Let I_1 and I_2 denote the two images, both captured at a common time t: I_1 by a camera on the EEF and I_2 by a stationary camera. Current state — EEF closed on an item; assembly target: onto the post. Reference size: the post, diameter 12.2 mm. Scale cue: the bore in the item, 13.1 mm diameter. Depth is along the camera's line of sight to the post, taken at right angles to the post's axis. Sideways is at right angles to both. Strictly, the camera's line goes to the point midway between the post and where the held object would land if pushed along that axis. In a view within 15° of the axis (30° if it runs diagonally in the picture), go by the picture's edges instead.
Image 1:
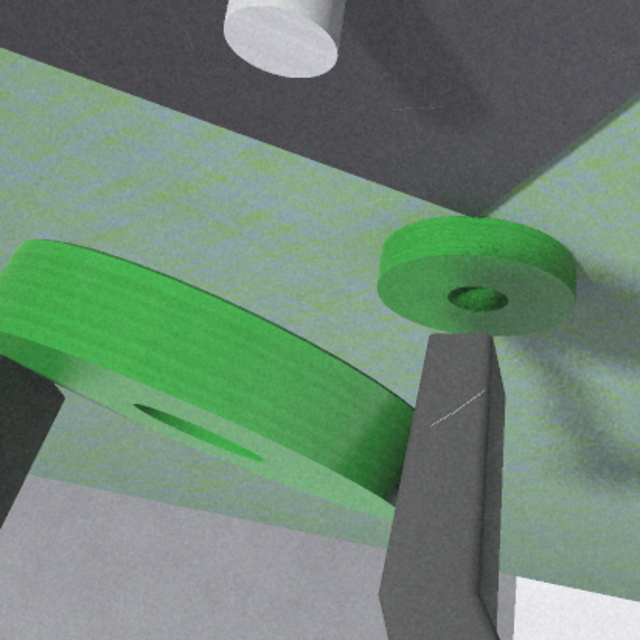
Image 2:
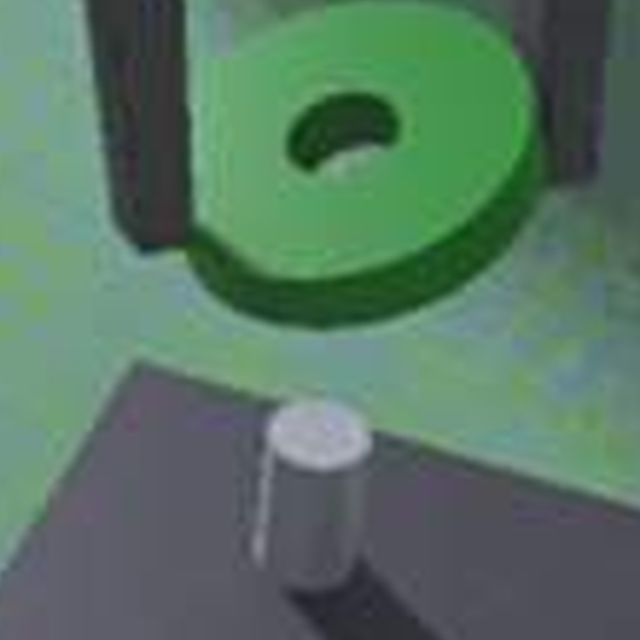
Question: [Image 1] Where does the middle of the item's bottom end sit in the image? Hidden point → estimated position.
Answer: [244, 356]

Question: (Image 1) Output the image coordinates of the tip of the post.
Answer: [281, 43]

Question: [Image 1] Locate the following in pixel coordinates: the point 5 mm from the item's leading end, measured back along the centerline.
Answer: [219, 400]

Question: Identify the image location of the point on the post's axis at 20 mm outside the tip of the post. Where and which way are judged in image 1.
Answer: [255, 197]

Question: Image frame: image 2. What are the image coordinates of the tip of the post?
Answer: [319, 433]

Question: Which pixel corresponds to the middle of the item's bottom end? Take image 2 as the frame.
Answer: [360, 189]

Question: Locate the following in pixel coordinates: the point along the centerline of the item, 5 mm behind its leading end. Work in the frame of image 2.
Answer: [350, 157]

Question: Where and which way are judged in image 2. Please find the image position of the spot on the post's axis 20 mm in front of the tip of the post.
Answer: [334, 303]

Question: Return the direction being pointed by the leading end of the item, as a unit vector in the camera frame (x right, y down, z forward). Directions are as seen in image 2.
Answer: [0.25, 0.62, 0.75]

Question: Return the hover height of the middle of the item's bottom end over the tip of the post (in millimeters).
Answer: 37.6 mm

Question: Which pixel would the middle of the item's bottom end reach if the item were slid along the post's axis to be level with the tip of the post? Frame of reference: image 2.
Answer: [330, 440]

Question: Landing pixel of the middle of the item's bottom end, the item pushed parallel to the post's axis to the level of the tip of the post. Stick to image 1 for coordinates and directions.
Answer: [294, 52]

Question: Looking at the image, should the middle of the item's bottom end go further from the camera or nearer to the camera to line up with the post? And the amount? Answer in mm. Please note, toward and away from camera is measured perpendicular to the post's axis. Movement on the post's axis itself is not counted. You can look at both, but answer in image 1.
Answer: Nearer, 1.0 mm

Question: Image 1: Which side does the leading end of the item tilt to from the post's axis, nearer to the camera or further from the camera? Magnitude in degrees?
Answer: Nearer, 9 degrees

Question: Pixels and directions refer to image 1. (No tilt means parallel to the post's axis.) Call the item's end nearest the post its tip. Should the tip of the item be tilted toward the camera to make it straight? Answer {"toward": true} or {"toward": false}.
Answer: {"toward": false}

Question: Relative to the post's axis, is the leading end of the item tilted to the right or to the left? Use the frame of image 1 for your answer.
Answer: Right

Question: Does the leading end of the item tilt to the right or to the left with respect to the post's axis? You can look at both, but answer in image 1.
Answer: Right

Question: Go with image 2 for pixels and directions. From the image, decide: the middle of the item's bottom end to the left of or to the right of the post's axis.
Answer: Right

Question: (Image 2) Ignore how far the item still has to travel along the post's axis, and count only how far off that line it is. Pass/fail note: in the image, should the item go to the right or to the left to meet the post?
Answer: To the left
